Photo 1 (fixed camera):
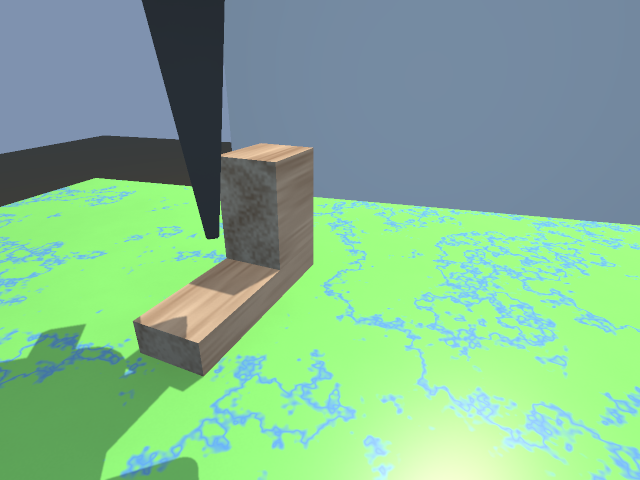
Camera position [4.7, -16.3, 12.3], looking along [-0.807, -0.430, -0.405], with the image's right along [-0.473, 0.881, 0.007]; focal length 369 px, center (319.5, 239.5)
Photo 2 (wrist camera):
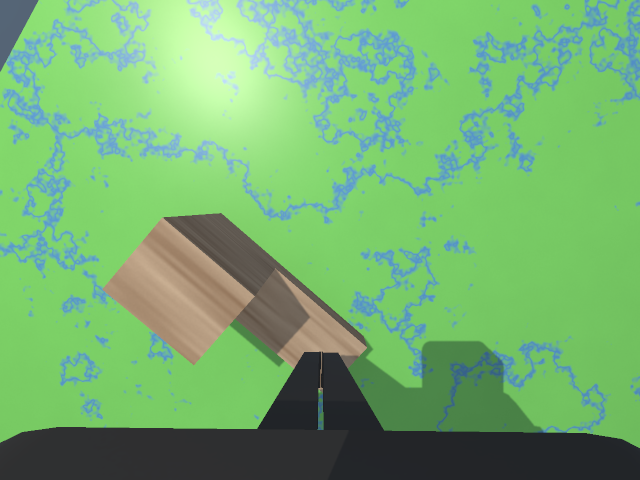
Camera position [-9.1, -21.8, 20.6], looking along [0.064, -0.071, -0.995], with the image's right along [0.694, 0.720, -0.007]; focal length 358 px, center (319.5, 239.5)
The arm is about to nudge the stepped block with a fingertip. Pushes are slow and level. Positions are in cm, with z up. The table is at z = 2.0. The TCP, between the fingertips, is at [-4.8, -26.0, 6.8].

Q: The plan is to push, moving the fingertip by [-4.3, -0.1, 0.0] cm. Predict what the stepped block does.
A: It slides, and turns counterclockwise by about 10° (seen from above).

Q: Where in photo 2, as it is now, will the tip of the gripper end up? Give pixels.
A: [242, 280]

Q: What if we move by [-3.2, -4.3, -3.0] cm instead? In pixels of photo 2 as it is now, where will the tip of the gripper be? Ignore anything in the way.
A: [211, 344]

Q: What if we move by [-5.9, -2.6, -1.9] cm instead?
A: [186, 286]
